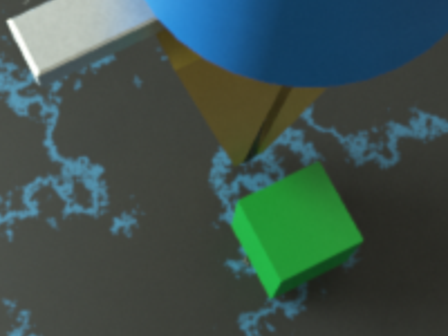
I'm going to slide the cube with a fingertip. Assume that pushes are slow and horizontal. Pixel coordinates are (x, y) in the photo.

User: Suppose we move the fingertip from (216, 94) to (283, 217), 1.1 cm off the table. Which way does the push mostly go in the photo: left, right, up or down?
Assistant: down

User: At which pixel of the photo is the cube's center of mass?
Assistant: (294, 232)

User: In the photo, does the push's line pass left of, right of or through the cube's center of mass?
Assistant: Through it

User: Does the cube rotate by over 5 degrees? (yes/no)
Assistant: no
